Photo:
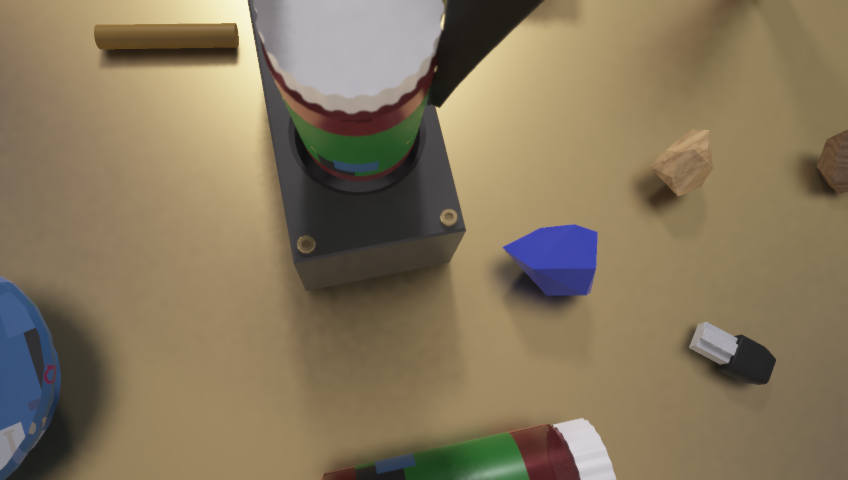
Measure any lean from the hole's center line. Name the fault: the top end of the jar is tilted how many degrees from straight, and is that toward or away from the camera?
11 degrees toward the camera

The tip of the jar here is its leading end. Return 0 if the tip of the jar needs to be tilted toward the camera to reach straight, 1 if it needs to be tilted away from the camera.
0

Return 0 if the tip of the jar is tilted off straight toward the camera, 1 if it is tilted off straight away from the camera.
1
